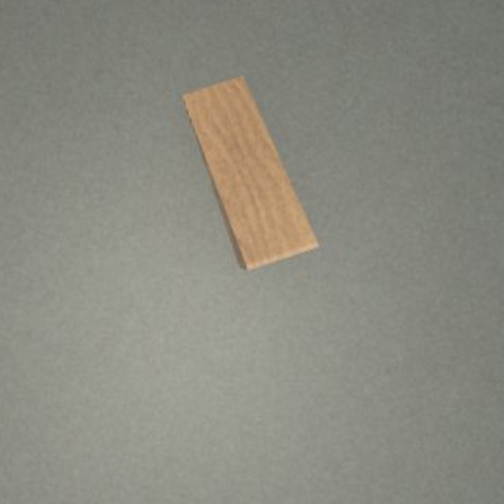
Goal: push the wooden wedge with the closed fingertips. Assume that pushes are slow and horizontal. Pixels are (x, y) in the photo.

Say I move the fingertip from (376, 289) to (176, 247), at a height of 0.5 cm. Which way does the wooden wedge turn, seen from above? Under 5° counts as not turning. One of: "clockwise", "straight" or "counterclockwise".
clockwise

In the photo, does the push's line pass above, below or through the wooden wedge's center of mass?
Below it

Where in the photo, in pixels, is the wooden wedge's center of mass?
(251, 192)
